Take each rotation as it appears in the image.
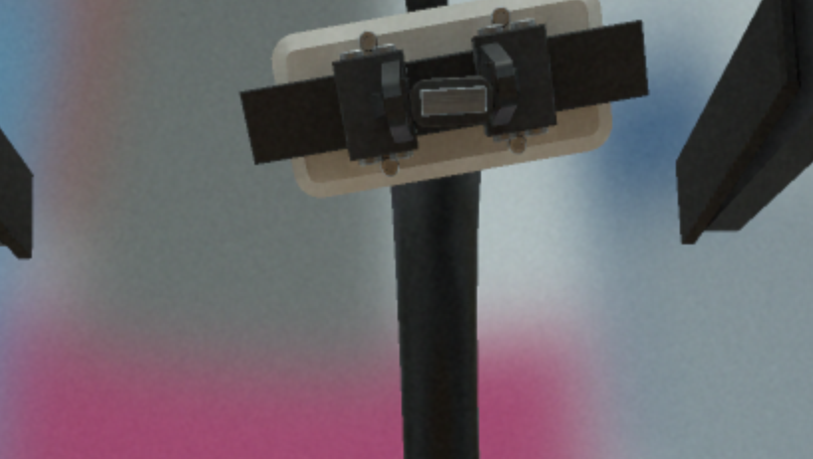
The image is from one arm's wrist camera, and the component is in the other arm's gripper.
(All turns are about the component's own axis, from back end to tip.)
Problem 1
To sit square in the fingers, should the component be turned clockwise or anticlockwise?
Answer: Anticlockwise
